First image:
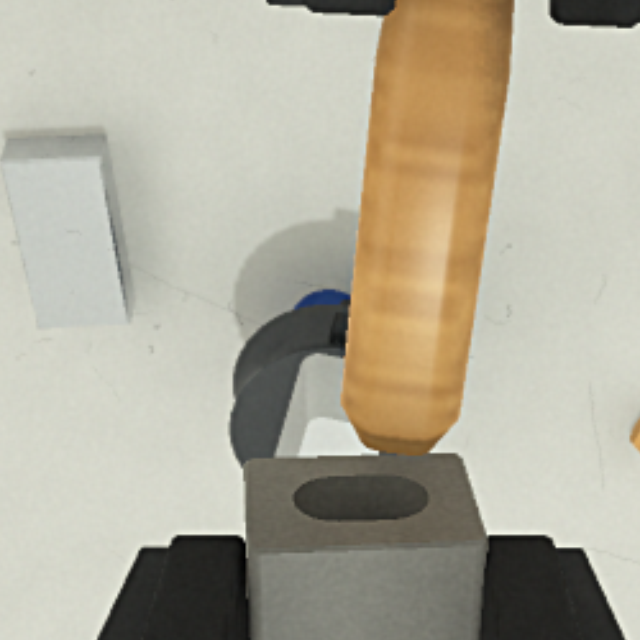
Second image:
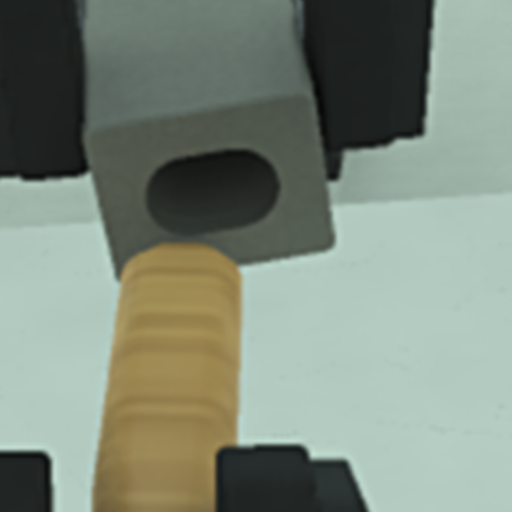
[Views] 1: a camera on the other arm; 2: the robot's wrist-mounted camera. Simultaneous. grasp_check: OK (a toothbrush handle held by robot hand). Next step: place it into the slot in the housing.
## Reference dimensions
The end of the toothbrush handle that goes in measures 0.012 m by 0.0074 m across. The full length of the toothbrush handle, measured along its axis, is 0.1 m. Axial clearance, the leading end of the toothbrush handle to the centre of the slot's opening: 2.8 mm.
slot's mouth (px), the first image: [361, 497]
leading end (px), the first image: [395, 443]
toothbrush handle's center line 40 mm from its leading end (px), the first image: [446, 33]
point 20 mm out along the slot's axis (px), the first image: [364, 307]
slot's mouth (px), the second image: [212, 192]
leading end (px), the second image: [184, 262]
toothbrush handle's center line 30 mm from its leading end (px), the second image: [167, 443]
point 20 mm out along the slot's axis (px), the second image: [223, 294]
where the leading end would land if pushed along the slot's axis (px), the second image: [183, 248]
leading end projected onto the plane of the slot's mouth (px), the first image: [395, 468]

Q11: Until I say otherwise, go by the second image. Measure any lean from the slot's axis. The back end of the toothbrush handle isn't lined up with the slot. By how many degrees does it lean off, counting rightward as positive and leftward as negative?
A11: -5°

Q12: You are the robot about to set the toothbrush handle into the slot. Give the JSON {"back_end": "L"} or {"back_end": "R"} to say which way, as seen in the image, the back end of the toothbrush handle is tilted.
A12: {"back_end": "L"}

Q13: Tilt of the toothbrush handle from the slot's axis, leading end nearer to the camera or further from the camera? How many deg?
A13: nearer, 2 degrees

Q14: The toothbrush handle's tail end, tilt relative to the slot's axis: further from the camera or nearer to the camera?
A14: further

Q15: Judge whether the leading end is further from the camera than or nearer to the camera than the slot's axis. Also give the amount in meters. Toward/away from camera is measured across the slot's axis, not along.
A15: further, 0.006 m

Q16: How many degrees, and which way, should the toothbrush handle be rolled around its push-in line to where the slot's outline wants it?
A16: 10° counterclockwise.

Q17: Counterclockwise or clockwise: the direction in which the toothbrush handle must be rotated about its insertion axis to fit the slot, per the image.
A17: counterclockwise

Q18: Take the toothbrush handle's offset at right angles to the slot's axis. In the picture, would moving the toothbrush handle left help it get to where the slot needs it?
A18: No

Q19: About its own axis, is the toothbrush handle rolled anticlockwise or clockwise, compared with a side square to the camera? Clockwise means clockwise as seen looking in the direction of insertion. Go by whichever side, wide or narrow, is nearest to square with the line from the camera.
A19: anticlockwise
